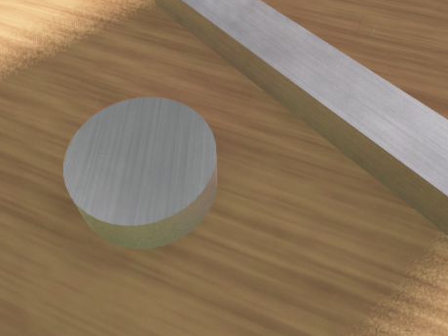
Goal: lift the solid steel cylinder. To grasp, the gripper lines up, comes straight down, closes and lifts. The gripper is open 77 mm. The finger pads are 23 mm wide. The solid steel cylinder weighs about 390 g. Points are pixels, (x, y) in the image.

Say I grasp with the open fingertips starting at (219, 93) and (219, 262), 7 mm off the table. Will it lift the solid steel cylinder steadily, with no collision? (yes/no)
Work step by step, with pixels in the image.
Way in: clear.
The fingers overlap it by 13 mm from their tips.
They meet a corner or a slope.
That's too steep for friction to hold.
Answer: no
